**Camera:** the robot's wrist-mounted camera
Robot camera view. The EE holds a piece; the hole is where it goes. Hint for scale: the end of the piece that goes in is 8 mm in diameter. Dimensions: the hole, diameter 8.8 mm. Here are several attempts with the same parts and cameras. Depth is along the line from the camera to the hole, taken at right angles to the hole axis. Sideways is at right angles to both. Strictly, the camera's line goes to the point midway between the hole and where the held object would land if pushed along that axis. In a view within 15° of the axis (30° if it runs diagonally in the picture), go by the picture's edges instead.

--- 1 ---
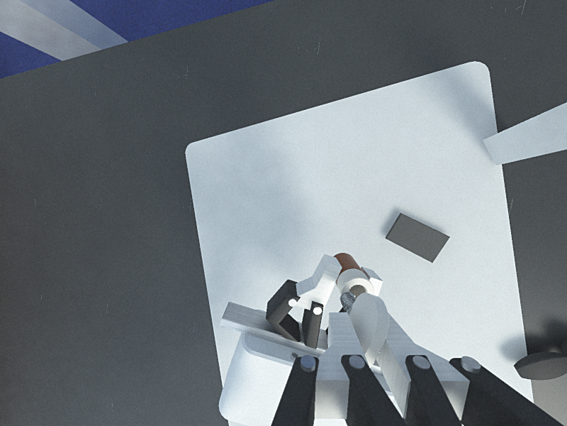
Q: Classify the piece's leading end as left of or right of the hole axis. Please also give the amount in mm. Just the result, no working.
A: Left, 6 mm

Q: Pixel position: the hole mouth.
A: x=357, y=292

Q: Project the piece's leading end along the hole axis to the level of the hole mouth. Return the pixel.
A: x=346, y=297

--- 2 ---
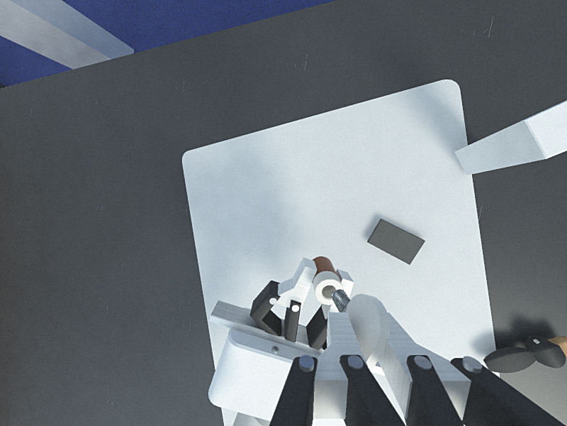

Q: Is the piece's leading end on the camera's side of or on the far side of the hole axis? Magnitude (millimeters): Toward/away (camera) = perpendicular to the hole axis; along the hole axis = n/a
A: Camera's side, 7 mm

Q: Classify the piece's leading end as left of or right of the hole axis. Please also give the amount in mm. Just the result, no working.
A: Right, 4 mm

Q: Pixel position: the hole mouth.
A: x=329, y=292

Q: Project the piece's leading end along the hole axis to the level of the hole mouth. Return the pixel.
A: x=332, y=279

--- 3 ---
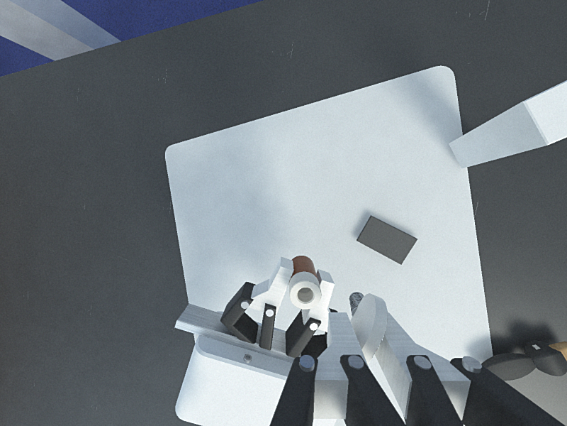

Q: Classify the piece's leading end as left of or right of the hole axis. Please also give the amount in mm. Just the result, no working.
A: Right, 25 mm

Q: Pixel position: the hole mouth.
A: x=305, y=295

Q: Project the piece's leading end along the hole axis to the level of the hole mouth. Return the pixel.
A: x=355, y=295

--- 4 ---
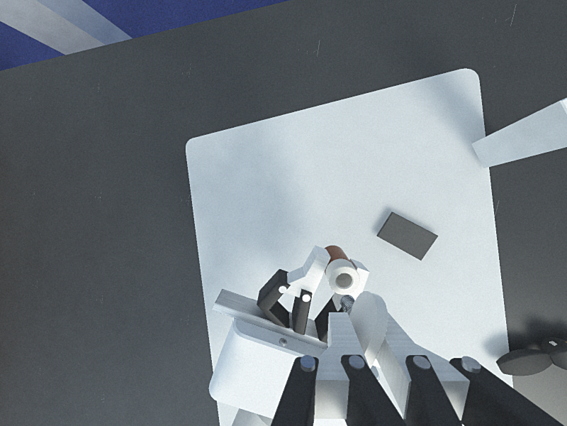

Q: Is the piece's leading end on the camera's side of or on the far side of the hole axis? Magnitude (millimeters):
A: Far side, 7 mm

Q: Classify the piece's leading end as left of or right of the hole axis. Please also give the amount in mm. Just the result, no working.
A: Left, 4 mm

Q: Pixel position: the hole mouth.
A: x=344, y=280

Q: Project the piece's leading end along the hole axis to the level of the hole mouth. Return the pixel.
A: x=343, y=293

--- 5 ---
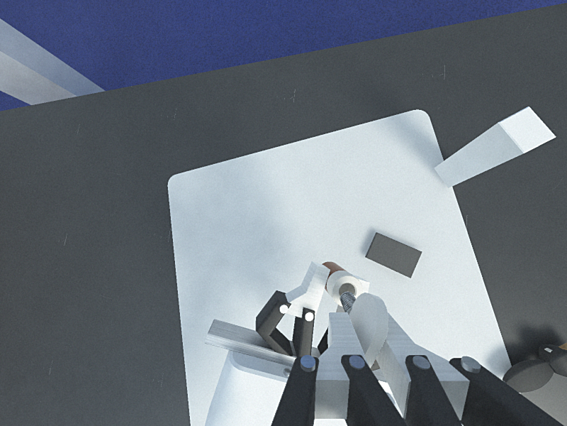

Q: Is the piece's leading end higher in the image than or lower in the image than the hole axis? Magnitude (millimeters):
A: Lower, 2 mm

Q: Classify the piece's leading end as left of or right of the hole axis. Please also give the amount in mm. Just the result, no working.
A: Left, 1 mm

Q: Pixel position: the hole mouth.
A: x=347, y=291

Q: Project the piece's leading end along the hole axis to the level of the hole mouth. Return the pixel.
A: x=345, y=296

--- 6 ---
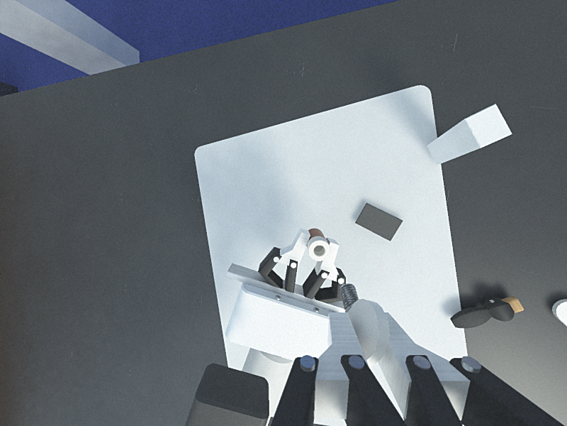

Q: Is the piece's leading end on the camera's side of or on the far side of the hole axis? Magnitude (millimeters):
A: Camera's side, 2 mm

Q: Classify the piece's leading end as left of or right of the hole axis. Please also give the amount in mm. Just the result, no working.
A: Right, 6 mm

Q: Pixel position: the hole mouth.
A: x=319, y=250

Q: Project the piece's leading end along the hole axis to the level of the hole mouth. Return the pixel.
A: x=326, y=245

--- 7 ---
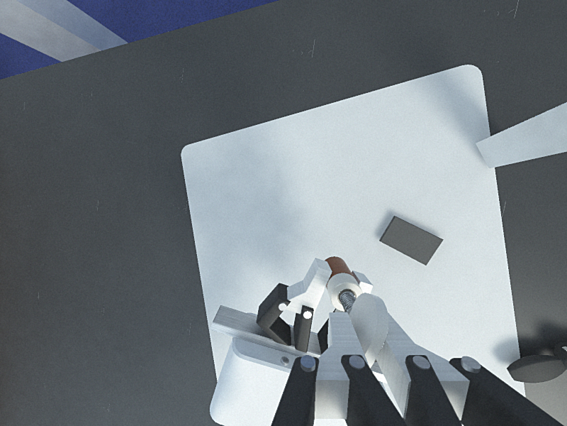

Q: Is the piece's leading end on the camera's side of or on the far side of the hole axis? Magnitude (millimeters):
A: 0 mm

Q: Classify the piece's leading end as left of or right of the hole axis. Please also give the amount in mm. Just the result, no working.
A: 0 mm

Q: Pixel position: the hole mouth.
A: x=346, y=297

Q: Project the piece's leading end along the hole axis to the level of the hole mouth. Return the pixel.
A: x=346, y=297

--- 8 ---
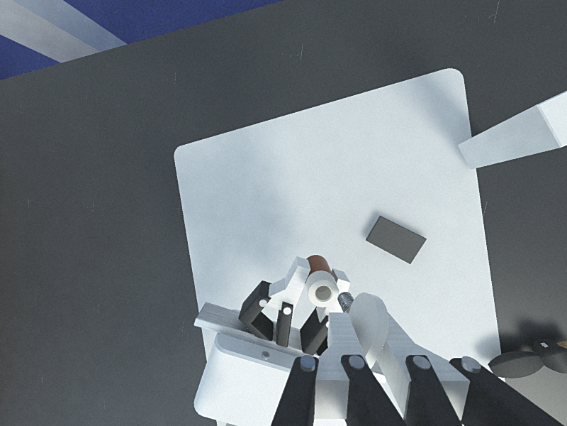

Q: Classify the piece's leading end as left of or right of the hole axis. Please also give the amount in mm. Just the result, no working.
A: Right, 10 mm

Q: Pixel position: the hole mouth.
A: x=323, y=293

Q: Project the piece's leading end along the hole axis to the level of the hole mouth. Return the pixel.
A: x=342, y=292
